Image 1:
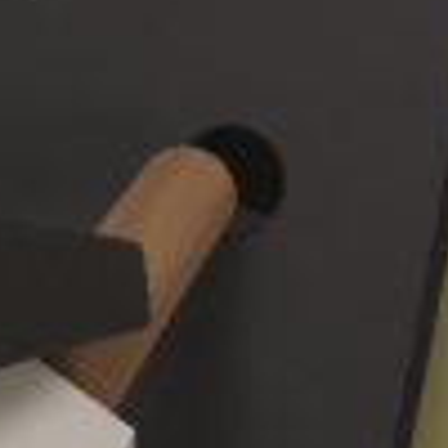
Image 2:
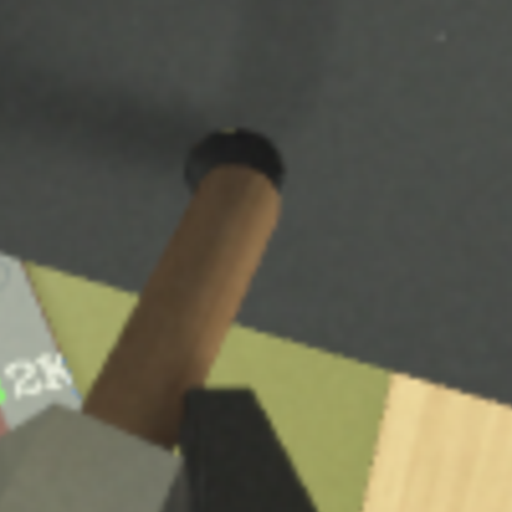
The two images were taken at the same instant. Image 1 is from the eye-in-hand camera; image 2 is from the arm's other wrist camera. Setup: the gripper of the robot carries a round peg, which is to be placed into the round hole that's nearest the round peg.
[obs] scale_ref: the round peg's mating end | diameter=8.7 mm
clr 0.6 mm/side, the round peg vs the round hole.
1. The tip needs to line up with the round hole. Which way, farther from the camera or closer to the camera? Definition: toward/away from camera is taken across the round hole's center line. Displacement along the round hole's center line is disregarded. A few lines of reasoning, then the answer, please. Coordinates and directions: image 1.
Image 1: tip at (187, 192), round hole at (228, 181)
Image 2: tip at (238, 202), round hole at (234, 171)
Let g be the gap along the axis, d the offset away from image 1's camera, and s the offset downward in image 1
s ≈ -0.4 mm
In image 1 it looks 3.7 mm out along the axis: 0.27 g + 0.96 d = 3.7
In image 2 it looks 3.2 mm out along the axis: 0.51 g - 0.85 d + 0.12 s = 3.2
Solving: g = 8.7 mm, d = 1.4 mm
So: closer
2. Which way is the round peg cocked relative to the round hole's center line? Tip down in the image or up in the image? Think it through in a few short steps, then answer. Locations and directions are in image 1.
Tip at (187, 192)
30 mm back along its center line: (85, 341)
If it were straight, that would be at (71, 235)
The difference has a component of 104.7 px down in the image
At about 13.84 px/mm, that's 104.7 / 13.84 = 7.6 mm
Its tail end leans asin(7.6 / 30) = 15° that way, so its tip points up in the image
So: up
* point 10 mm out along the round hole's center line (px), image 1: (199, 193)
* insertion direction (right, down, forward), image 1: [0.38, -0.10, 0.92]
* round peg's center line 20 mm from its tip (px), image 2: (186, 307)
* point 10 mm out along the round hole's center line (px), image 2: (237, 221)
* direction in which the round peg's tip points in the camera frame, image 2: [0.33, -0.49, 0.81]
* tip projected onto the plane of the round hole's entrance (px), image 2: (235, 159)
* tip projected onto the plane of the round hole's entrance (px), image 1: (213, 183)
